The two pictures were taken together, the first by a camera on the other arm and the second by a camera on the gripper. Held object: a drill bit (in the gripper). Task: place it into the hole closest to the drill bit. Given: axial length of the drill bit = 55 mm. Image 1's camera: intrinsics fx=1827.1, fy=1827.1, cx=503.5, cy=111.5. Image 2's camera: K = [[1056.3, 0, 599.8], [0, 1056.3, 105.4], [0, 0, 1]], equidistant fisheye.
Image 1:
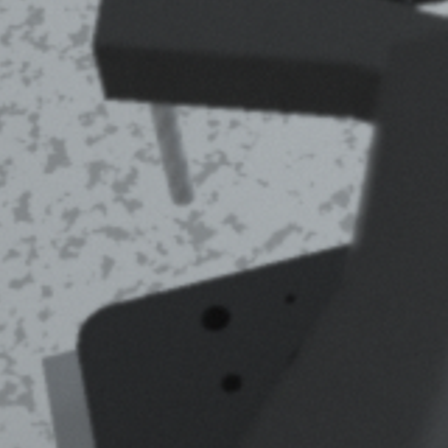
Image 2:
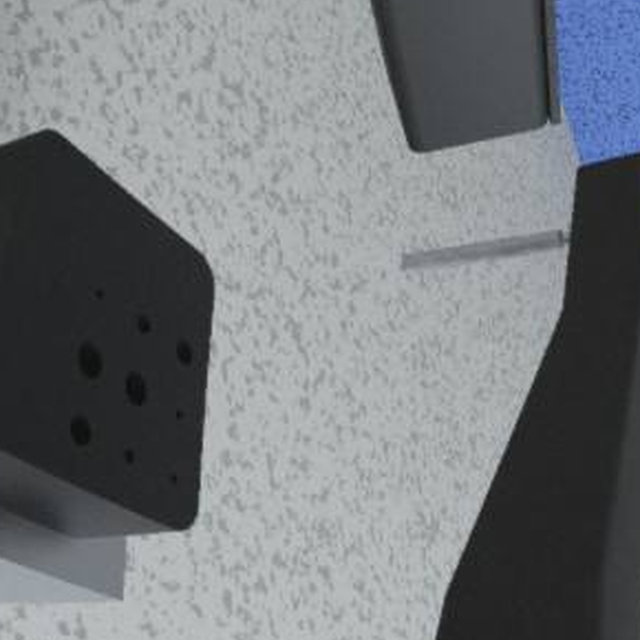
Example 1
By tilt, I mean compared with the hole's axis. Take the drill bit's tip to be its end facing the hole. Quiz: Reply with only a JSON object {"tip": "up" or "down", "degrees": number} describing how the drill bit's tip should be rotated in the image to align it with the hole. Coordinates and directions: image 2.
{"tip": "down", "degrees": 4}
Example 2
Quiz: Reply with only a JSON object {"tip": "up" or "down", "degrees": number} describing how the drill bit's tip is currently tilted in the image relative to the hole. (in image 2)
{"tip": "up", "degrees": 4}
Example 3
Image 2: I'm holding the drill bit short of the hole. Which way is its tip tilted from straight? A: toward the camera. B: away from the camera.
A
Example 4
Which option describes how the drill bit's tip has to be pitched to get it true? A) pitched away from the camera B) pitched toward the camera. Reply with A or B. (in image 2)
A
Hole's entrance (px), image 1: (231, 383)
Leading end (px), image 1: (183, 198)
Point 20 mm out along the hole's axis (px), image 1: (213, 317)
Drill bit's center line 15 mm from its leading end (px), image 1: (165, 120)
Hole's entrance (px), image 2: (143, 324)
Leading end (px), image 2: (404, 264)
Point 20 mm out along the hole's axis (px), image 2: (236, 304)
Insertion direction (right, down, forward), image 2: [-0.95, 0.26, 0.18]
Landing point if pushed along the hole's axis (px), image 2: (141, 324)
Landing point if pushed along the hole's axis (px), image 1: (233, 386)
